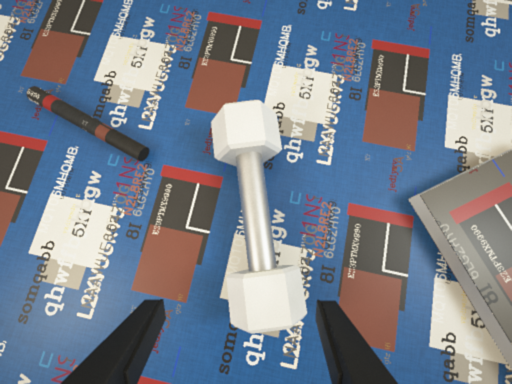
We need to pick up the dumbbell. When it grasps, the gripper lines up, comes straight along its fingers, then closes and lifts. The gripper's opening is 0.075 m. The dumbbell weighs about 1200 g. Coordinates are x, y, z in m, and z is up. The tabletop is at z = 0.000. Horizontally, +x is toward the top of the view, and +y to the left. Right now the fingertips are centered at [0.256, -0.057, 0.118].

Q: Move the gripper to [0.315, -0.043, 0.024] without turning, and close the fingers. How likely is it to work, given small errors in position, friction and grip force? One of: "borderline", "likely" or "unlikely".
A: likely

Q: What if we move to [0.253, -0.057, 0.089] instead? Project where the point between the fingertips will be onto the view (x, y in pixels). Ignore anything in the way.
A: [243, 302]

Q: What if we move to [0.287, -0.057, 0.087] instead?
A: [244, 244]

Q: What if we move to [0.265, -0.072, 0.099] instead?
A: [269, 285]
